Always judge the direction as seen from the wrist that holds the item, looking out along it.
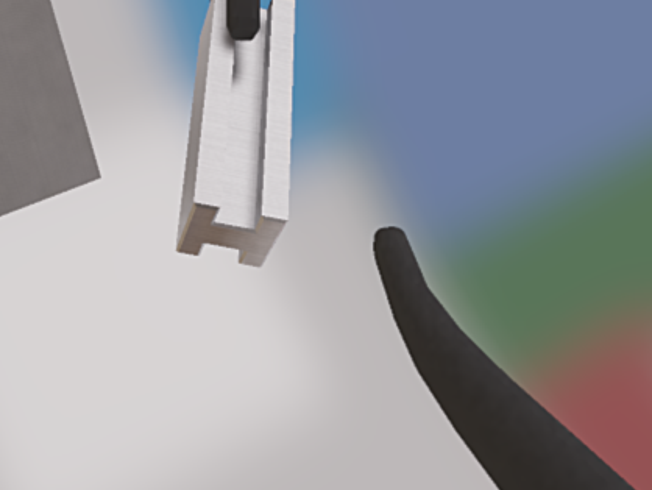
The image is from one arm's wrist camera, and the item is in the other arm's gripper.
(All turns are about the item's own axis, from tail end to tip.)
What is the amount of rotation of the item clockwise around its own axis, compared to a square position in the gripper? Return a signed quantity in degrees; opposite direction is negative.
-5
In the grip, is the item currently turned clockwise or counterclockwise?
Counterclockwise
